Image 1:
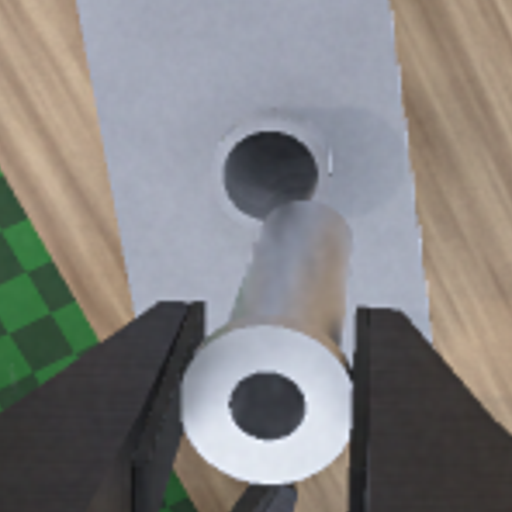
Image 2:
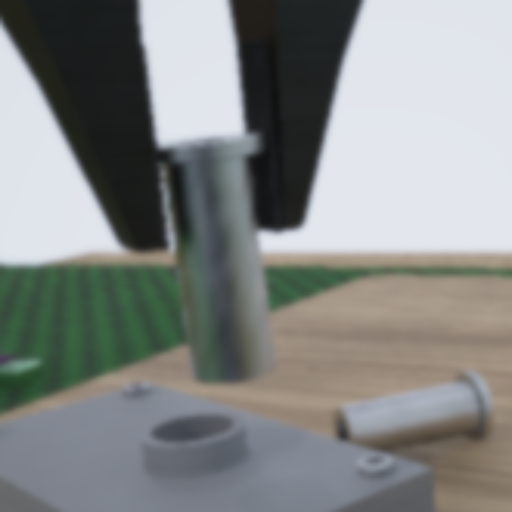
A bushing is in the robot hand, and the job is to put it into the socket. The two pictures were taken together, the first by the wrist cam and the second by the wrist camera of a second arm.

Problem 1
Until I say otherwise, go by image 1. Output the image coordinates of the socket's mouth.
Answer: (270,176)
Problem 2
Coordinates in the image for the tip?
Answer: (305,245)
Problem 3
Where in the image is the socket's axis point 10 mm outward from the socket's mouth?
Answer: (261,205)
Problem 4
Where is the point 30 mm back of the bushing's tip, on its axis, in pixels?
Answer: (272,386)
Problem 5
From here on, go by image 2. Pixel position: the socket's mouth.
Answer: (192,428)
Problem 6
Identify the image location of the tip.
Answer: (234,371)
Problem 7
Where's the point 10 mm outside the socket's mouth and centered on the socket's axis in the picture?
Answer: (184,363)
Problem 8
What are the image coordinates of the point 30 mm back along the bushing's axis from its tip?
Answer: (206,163)
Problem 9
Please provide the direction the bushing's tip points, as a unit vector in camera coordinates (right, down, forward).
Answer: [0.09, 0.96, 0.27]
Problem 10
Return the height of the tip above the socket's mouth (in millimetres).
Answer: 8.7 mm
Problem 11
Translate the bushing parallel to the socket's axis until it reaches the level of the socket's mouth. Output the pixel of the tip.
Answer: (241,428)
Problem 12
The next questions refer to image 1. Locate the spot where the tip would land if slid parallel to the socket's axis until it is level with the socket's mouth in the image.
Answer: (310,217)
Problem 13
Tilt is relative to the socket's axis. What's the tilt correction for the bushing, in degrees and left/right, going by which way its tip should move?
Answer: 2° left
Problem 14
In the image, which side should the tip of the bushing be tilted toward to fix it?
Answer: Left
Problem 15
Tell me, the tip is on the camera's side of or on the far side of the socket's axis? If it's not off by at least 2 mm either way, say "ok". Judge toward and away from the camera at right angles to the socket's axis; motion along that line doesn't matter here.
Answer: far side
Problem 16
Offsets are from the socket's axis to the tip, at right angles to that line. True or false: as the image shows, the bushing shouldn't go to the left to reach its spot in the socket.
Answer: False
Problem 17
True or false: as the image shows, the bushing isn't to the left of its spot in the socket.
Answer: True
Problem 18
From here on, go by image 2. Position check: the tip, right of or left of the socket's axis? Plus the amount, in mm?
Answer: right, 7.0 mm
